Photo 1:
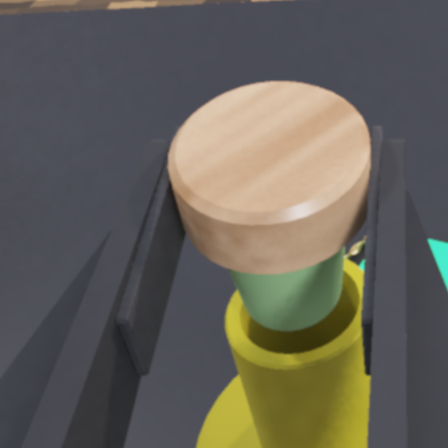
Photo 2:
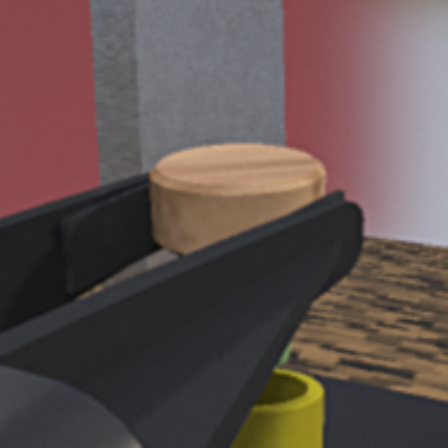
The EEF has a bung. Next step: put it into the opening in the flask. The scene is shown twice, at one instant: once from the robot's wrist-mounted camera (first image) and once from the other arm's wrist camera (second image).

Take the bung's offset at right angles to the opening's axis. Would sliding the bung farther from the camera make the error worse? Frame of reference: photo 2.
No
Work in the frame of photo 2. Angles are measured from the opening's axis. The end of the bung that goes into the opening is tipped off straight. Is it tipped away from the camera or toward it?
away
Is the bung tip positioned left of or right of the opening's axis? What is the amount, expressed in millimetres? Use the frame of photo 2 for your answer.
left, 1.1 mm
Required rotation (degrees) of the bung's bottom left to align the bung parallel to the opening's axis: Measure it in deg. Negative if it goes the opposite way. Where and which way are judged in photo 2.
0
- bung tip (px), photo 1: x=292, y=287
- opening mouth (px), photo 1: x=299, y=304
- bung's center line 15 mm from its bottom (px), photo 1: x=281, y=217
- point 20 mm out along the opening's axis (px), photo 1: x=276, y=201
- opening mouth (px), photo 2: x=249, y=387
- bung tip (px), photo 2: x=241, y=353
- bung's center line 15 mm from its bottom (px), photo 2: x=239, y=257
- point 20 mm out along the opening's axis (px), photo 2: x=247, y=256
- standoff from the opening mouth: 5.9 mm
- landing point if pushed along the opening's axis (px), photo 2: x=242, y=391
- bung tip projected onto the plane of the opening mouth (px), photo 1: x=298, y=316
